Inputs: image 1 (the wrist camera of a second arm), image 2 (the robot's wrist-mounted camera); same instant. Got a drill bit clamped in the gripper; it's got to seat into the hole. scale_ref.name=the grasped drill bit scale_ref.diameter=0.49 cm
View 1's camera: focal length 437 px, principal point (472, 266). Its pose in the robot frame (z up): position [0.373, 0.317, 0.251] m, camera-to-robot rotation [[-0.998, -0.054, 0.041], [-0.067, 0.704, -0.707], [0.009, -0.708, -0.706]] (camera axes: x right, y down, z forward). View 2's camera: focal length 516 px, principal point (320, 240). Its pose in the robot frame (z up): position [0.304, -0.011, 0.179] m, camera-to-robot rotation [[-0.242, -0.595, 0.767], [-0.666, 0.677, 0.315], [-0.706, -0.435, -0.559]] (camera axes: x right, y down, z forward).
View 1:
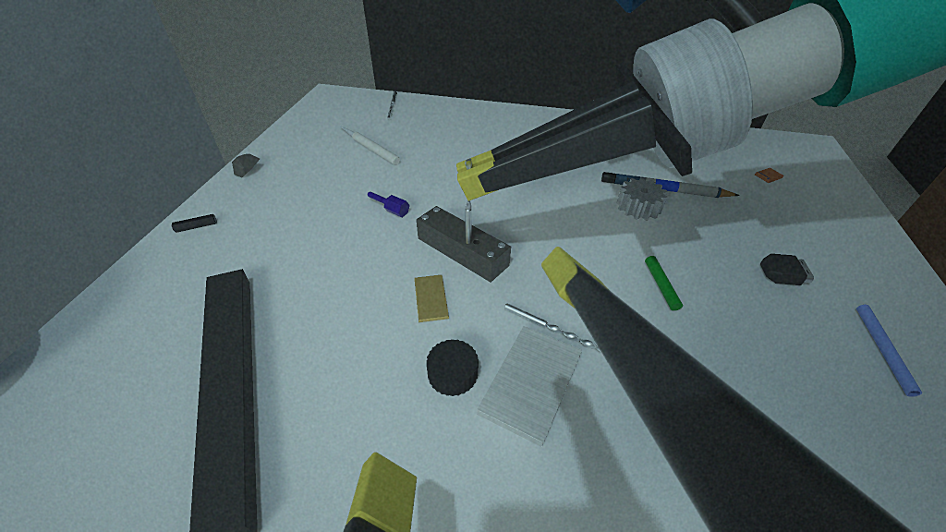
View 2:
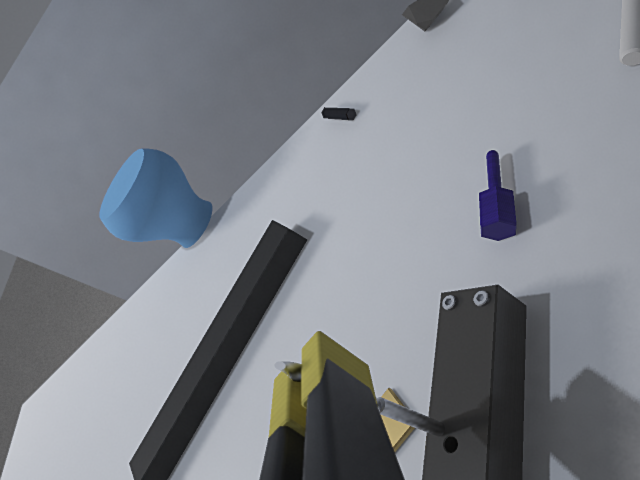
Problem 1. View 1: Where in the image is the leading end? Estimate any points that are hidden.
(468, 242)
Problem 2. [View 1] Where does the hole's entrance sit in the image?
(476, 241)
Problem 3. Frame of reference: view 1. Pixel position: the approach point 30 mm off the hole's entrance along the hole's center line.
(477, 211)
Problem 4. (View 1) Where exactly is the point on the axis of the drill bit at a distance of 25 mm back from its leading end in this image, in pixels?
(468, 217)
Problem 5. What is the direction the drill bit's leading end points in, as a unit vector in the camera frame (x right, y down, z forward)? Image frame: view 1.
[-0.01, 0.71, 0.71]
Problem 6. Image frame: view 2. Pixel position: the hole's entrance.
(450, 444)
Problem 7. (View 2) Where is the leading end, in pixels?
(439, 429)
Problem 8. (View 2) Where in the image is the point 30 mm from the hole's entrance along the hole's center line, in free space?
(394, 423)
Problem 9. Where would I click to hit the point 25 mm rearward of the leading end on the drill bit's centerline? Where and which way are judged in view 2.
(394, 411)
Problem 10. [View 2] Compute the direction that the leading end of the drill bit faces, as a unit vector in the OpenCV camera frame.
[0.71, 0.43, 0.56]
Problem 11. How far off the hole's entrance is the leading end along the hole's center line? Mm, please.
0.2 mm
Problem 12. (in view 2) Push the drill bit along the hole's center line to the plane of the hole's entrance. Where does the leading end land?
(439, 429)
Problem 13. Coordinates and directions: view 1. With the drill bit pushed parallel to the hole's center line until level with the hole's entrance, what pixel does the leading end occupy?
(468, 242)
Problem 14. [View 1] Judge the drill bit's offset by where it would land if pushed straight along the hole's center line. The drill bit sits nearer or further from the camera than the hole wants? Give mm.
Nearer, 0.8 mm.
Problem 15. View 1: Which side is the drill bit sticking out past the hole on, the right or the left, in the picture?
left
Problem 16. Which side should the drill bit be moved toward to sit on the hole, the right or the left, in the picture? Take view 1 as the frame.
right
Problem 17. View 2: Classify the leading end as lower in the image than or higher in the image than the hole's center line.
Higher
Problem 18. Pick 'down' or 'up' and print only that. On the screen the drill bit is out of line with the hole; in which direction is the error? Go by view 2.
up
